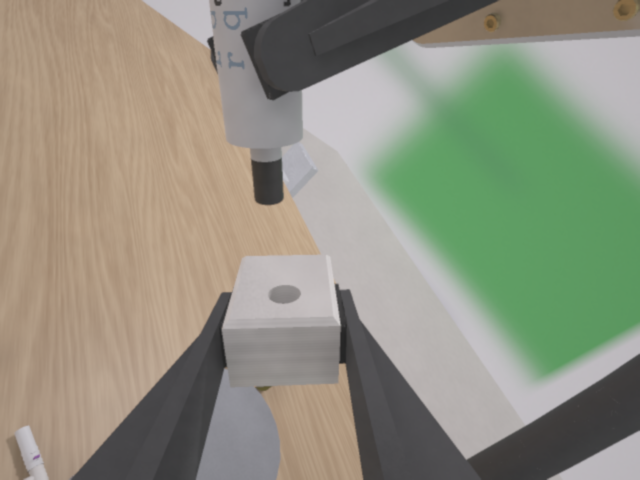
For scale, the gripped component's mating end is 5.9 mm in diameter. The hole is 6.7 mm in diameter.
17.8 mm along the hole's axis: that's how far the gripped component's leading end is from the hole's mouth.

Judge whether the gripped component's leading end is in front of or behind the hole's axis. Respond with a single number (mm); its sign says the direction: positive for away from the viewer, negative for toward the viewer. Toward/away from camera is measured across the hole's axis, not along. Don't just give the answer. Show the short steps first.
Tip at (269, 199), hole at (284, 293)
Gap along the axis ≈ 17.8 mm
Pushed straight in, it lands at (273, 275)
Its miss has a component of 19.5 px away from the viewer
Scale that way ≈ 2.57 px/mm
Offset = 19.5 / 2.57 = 7.6 mm
=> +7.6

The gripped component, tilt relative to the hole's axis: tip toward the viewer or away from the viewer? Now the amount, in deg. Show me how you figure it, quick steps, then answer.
If it were straight, the gripped component would be seen about 70° from end-on
It's seen about 66° from end-on
Its rear end leans 70 - 66 = 4° toward the viewer, so its tip points away from the viewer
=> 4° away
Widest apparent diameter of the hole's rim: 33 px
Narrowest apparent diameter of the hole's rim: 19 px
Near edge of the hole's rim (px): (285, 303)
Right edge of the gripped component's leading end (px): (284, 198)
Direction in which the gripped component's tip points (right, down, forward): [-0.01, 0.86, 0.51]
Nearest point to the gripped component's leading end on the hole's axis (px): (280, 213)
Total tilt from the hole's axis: 4°
